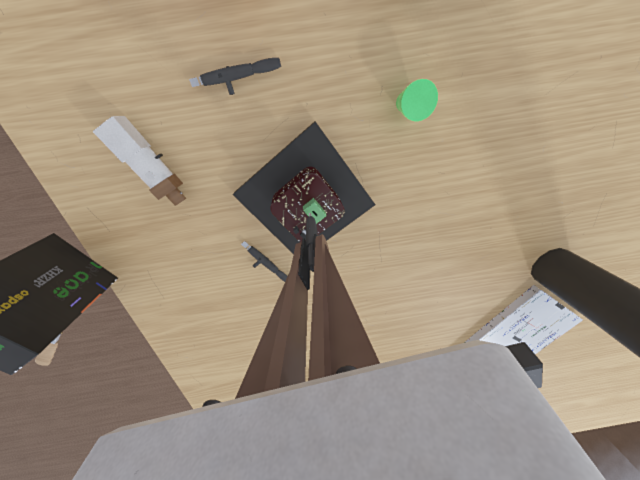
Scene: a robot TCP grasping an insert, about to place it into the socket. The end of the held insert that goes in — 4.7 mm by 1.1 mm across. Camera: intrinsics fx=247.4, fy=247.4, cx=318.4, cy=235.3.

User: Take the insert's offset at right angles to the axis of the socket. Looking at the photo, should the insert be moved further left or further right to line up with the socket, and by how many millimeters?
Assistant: Further right, 3.1 mm

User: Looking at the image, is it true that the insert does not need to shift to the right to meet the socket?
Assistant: No

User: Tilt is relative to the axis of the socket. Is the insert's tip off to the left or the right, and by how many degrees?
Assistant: The right, 3°

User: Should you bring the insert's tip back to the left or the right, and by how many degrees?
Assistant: The left, 3°

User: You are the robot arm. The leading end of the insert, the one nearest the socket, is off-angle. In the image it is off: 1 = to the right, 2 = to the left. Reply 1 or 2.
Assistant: 1
